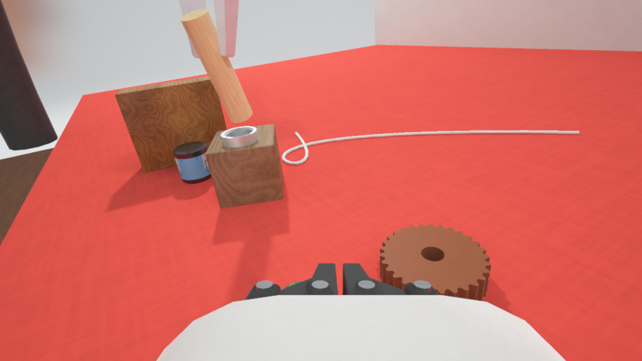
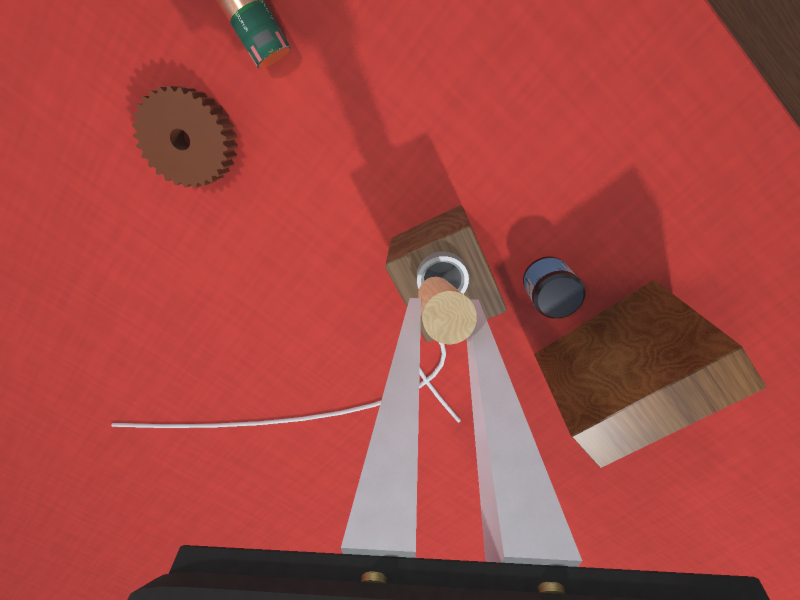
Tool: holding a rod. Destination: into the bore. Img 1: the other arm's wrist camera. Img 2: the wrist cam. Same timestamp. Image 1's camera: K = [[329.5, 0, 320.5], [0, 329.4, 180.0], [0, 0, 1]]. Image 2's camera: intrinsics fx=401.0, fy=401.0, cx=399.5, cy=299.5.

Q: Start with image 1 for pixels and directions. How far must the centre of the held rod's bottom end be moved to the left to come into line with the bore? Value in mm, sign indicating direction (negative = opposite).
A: 4.7
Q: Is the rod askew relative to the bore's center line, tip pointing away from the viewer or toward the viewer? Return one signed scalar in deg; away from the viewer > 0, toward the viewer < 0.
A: 16
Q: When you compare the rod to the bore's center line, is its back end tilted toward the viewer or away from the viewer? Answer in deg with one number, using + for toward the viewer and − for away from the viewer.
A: 16
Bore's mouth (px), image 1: (238, 131)
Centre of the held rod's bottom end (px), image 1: (241, 115)
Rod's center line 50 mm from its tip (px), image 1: (212, 54)
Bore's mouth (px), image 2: (442, 280)
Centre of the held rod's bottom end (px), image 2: (435, 293)
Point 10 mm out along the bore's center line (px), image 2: (443, 288)
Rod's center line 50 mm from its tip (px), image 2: (443, 307)
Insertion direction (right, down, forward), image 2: [0.04, -0.44, 0.90]
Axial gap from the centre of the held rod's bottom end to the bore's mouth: 12.4 mm
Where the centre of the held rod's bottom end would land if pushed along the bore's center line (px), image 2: (434, 284)
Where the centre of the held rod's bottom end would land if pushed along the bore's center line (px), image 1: (244, 131)
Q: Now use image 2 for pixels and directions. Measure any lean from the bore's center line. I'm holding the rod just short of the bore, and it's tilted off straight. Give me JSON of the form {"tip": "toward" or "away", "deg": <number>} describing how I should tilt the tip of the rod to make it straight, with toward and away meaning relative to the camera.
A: {"tip": "toward", "deg": 19}
